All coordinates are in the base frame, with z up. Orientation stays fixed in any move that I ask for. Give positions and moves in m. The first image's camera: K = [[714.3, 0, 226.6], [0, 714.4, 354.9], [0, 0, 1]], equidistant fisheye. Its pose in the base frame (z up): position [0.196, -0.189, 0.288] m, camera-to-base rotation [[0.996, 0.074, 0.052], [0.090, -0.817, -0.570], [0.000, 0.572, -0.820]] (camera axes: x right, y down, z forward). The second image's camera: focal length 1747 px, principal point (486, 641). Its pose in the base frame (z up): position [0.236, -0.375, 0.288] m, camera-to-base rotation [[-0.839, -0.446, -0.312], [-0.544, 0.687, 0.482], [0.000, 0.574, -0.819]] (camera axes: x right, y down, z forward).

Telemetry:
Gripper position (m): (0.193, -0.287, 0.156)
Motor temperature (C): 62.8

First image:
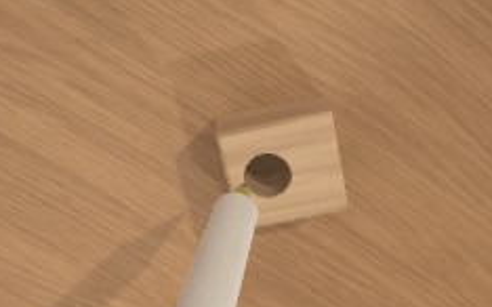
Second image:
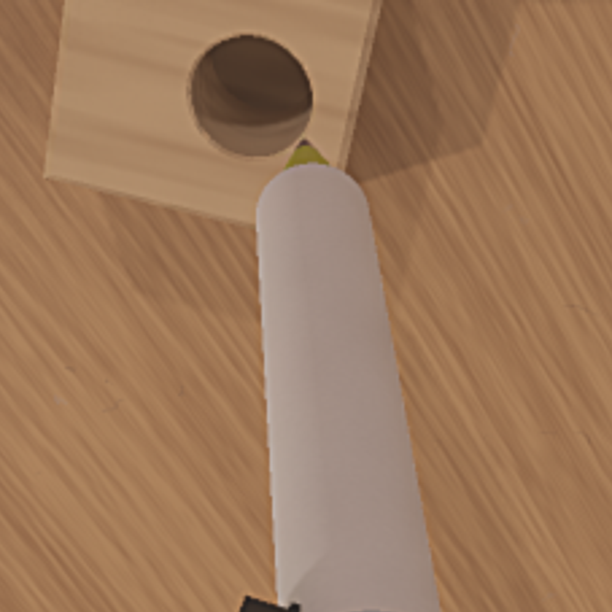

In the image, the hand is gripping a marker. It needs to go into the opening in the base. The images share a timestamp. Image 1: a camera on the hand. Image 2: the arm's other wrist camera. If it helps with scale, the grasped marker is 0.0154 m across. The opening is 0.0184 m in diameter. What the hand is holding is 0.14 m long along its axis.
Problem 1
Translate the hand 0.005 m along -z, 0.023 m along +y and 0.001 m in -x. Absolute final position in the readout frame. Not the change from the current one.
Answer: (0.192, -0.264, 0.151)
